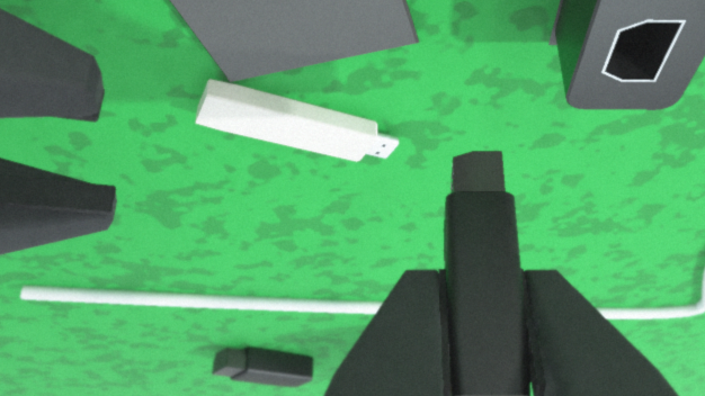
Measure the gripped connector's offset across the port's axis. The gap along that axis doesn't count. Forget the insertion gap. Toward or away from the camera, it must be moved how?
Toward the camera
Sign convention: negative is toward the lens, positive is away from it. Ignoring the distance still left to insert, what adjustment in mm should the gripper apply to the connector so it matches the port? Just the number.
-16.6
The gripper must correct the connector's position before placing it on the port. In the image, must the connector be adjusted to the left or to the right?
To the right
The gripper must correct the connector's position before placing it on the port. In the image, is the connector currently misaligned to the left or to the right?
To the left
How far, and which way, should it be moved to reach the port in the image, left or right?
34.0 mm right
